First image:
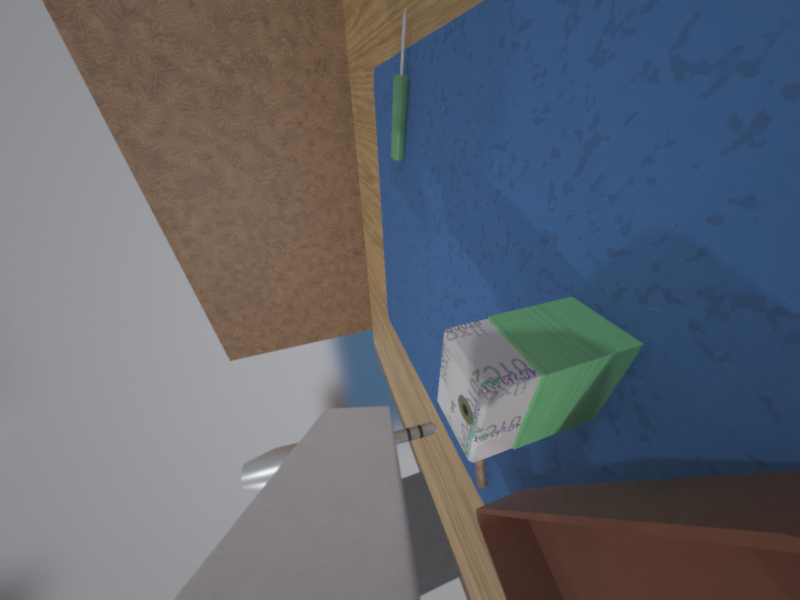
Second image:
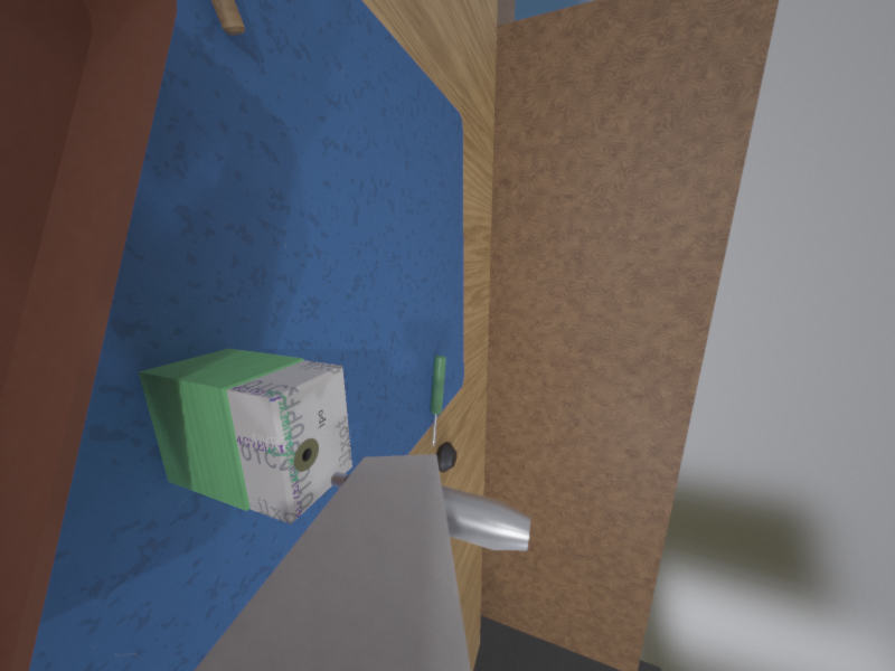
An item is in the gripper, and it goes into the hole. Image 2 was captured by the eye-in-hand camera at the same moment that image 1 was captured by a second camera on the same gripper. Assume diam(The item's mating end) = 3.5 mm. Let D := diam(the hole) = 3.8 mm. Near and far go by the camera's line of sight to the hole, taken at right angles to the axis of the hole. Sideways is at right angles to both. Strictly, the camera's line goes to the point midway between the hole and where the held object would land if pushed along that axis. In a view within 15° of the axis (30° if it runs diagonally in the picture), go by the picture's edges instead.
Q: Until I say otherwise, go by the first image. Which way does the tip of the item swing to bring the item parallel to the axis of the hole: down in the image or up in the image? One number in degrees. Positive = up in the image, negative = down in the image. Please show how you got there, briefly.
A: Tip at (434, 427)
50 mm back along its center line: (247, 476)
If it were straight, that would be at (249, 489)
The difference has a component of 13.2 px up in the image
At about 4.52 px/mm, that's 13.2 / 4.52 = 2.9 mm
Its rear end leans asin(2.9 / 50) = 3° that way, so its tip points down in the image
Final answer: 3
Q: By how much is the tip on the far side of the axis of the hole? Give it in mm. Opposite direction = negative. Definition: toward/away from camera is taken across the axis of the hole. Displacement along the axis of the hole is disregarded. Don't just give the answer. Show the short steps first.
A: The first image: tip at (434, 427), hole at (465, 409)
The second image: tip at (333, 478), hole at (306, 454)
Let g be the gap along the axis, d the offset away from the first image's camera, and s the offset downward in the first image
s ≈ 2.1 mm
In the first image it looks 10.1 mm out along the axis: 0.93 g + 0.36 d = 10.1
In the second image it looks 3.8 mm across the axis (down is positive): -0.97 d + 0.23 s = 3.8
Solving: g = 12.2 mm, d = -3.4 mm
Final answer: -3.4
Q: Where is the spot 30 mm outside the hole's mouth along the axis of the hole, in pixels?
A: (373, 439)
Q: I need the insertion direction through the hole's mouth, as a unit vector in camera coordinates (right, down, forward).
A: [0.95, -0.20, 0.26]
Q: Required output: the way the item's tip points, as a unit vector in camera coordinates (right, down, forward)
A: [0.96, -0.14, 0.25]
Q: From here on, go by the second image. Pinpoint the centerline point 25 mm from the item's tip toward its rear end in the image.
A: (421, 502)
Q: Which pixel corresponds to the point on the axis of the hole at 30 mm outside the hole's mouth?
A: (399, 479)
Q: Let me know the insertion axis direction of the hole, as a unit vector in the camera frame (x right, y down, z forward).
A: [-0.94, -0.09, 0.34]
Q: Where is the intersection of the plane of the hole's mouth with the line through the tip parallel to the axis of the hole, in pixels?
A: (298, 467)
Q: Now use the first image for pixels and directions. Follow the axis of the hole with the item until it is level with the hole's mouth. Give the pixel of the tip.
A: (471, 415)
